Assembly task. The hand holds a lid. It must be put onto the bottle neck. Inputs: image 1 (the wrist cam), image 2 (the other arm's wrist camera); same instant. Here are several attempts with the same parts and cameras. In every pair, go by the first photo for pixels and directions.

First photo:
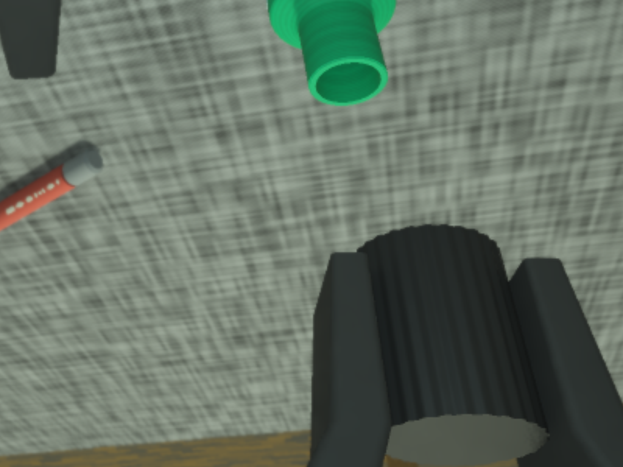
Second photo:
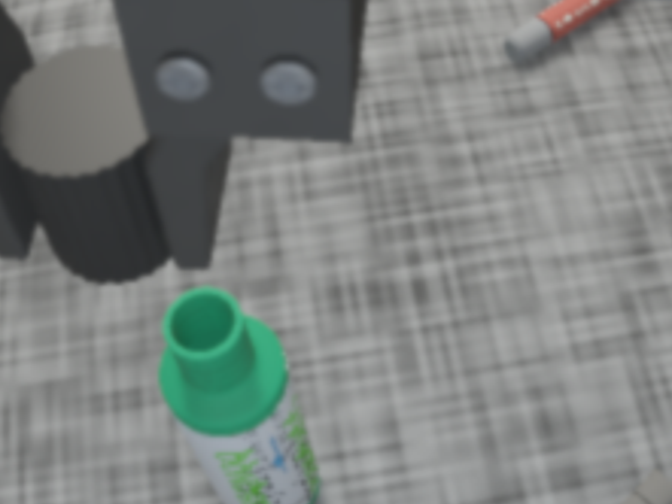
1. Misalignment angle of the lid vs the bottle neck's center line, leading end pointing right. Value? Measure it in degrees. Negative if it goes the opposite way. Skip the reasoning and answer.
2.8
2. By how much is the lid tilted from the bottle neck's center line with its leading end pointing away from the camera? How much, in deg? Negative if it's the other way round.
1.0

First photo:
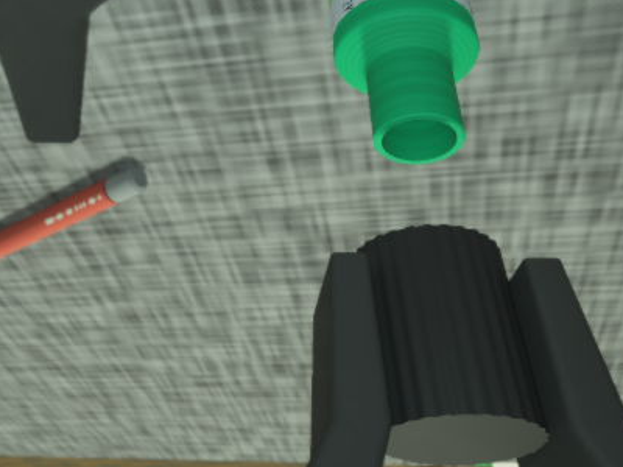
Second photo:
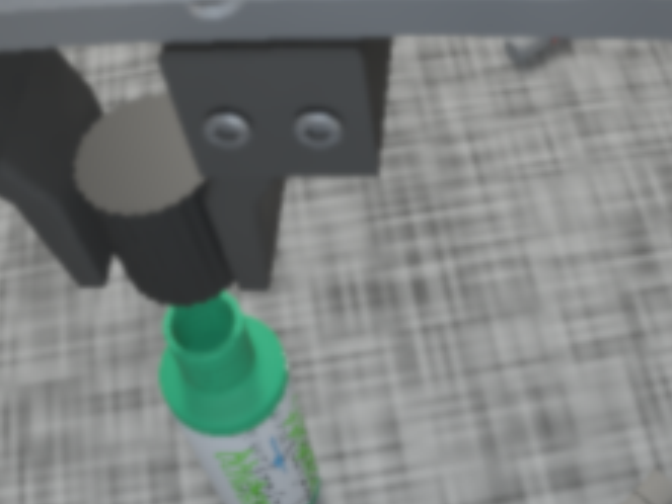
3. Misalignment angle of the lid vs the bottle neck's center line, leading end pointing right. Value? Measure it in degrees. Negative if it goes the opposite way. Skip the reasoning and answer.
-2.6

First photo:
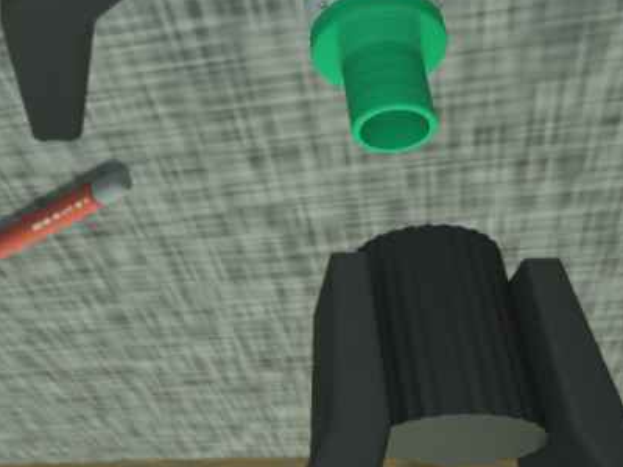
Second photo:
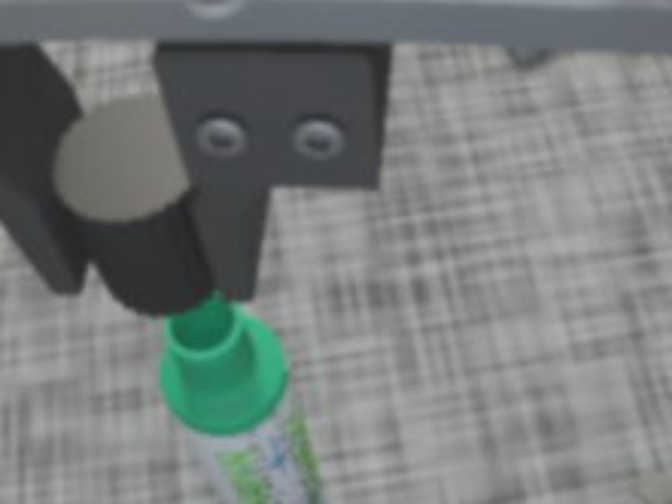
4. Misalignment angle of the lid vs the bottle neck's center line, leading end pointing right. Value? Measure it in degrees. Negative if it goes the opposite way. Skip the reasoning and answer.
0.1
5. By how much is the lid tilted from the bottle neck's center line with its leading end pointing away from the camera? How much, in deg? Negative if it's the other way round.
0.0

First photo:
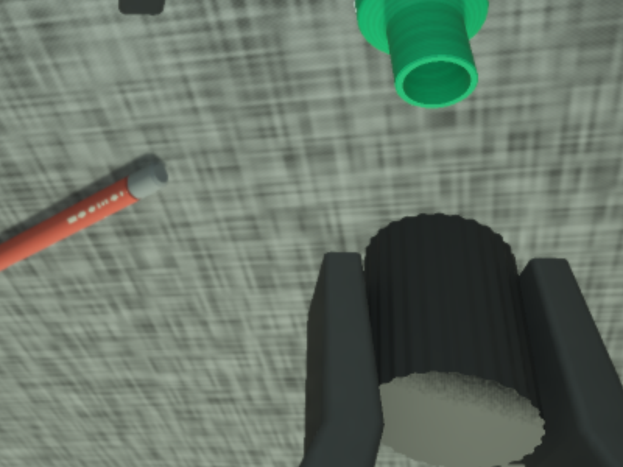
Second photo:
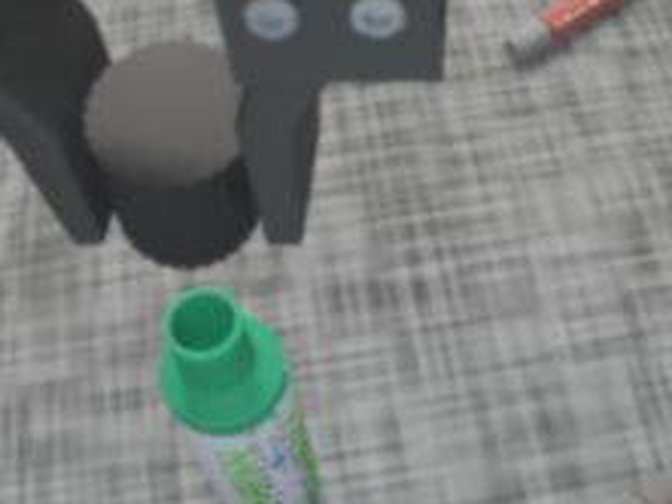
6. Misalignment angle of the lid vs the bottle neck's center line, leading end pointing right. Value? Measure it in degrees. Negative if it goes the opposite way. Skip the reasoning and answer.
3.8
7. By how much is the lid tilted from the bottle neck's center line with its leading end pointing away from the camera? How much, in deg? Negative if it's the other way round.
10.4
